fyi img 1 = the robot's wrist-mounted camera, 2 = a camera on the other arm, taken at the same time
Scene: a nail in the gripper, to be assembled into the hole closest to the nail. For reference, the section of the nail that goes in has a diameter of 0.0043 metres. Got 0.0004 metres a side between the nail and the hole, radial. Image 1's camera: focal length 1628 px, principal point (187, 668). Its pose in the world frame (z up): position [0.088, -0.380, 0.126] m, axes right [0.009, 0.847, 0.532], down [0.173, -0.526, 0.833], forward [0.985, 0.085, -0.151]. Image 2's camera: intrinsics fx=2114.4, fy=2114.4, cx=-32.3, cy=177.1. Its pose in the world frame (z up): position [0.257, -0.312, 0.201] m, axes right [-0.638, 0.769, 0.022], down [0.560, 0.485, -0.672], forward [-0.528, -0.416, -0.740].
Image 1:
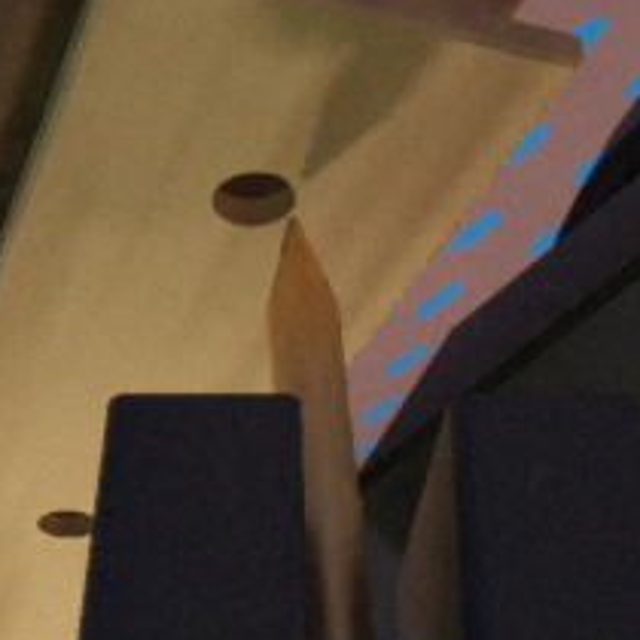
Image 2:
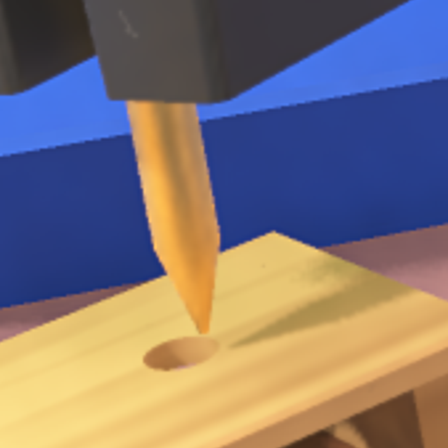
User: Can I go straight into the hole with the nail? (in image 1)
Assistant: Not yet. Swing the nail's rear end 2 degrees left, pivoting on its tip. Shift the nail 2 mm left. Then slide it straight in.
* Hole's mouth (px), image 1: (254, 199)
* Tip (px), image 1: (293, 220)
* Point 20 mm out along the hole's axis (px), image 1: (266, 492)
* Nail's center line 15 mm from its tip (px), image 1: (314, 437)
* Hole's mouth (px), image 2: (181, 353)
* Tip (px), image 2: (204, 332)
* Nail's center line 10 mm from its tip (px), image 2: (177, 191)
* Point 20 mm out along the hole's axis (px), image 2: (116, 69)
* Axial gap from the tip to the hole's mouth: 2 mm
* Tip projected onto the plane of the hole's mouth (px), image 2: (209, 356)
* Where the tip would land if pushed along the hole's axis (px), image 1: (291, 196)
